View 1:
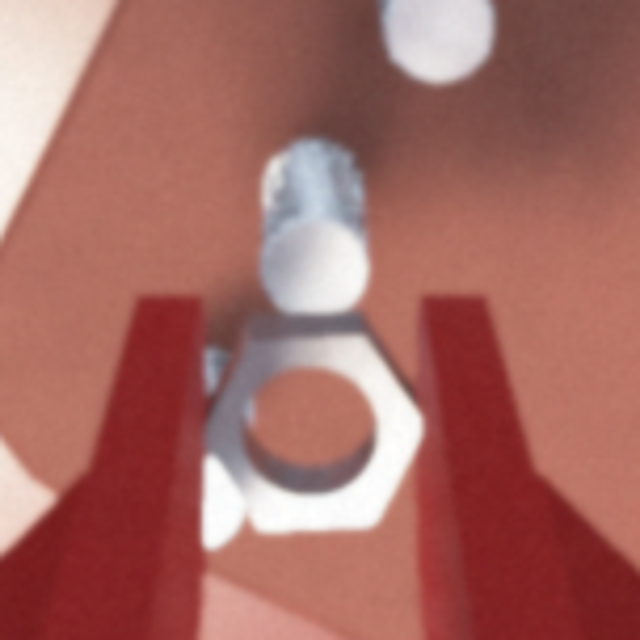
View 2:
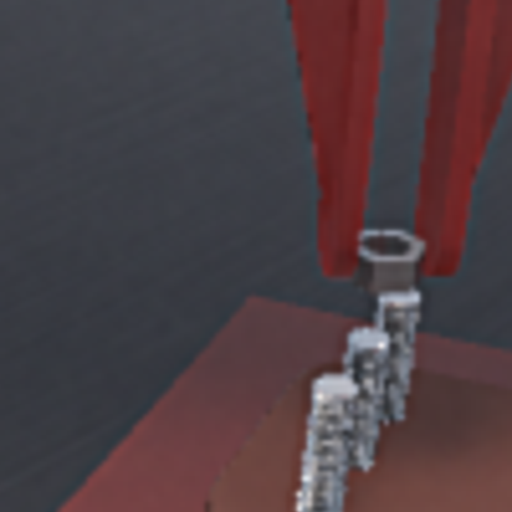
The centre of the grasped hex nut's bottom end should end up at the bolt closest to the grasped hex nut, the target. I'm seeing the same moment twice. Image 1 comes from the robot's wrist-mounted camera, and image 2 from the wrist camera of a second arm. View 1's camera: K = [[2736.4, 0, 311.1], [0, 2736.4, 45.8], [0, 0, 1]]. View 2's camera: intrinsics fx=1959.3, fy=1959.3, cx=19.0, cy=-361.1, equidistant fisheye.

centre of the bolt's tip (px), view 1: [314, 269]
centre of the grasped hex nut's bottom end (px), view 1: [311, 401]
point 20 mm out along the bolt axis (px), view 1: [314, 378]
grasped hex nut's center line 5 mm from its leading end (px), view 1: [311, 432]
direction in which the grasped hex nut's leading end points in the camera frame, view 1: [0.00, -0.18, 0.98]
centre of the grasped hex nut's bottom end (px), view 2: [382, 279]
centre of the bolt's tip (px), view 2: [369, 338]
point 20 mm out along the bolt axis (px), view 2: [385, 208]
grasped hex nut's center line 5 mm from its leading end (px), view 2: [386, 245]
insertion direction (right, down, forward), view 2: [-0.04, 0.99, 0.15]
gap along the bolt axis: 11.2 mm
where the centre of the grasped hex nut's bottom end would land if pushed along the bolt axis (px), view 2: [373, 351]
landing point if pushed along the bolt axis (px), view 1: [311, 338]

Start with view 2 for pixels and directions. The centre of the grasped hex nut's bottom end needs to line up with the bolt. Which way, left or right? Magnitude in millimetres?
0.8 mm left

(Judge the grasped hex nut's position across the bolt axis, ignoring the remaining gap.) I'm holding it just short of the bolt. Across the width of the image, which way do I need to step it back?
To the left.

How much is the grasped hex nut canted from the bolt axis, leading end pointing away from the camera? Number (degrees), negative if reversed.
0

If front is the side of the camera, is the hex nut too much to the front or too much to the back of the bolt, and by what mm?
Too much to the front, 3.9 mm.

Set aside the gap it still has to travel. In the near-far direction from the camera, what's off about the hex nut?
It's too near the camera.
